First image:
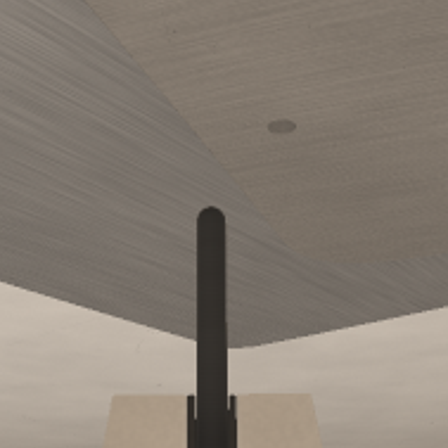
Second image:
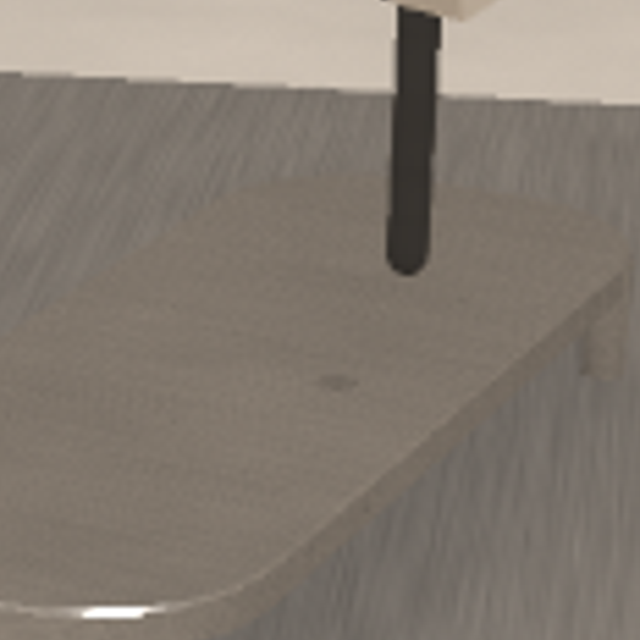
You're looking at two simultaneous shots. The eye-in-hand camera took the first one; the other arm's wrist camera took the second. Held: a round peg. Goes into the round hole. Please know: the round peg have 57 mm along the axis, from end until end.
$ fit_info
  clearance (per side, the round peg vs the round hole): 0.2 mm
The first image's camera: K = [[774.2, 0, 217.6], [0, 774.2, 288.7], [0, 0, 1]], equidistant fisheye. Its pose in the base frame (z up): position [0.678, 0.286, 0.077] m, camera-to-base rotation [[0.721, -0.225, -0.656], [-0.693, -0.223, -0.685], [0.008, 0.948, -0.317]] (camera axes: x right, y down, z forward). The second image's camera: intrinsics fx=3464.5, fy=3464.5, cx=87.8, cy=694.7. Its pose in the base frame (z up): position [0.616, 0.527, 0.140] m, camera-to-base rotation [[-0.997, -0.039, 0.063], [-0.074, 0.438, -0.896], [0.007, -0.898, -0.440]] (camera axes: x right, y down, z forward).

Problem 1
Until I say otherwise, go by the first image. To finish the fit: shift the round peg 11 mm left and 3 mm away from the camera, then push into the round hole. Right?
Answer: Not yet. That move goes the wrong way. Move the round peg 11 mm right and 3 mm away from the camera. Then slide it straight in.
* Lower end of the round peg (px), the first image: (211,208)
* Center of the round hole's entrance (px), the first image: (281,127)
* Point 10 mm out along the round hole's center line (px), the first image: (284,186)
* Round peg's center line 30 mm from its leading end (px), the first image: (212,420)
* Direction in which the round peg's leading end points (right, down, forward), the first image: [-0.01, -0.95, 0.32]
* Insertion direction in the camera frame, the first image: [-0.01, -0.95, 0.32]
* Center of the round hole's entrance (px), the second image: (335,382)
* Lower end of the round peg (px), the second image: (406,274)
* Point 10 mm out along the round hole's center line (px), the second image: (339,286)
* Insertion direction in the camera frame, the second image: [-0.01, 0.90, 0.44]
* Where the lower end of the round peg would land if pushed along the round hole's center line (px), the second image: (399,417)
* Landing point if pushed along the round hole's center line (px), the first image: (210,120)
